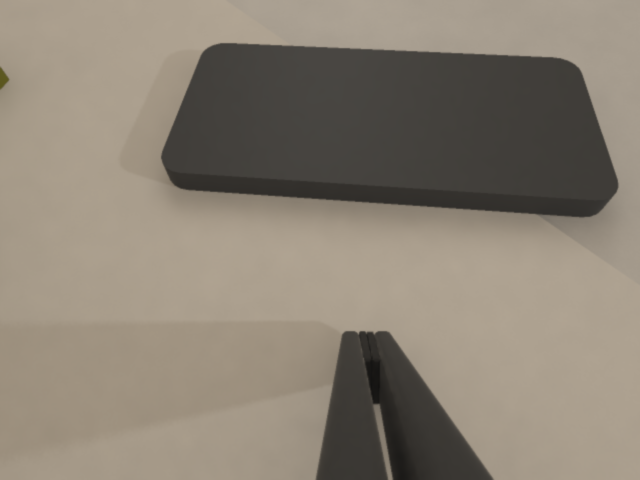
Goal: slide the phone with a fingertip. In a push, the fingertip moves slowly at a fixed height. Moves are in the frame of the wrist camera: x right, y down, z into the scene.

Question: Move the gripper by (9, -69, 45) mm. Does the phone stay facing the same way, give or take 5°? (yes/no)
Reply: yes
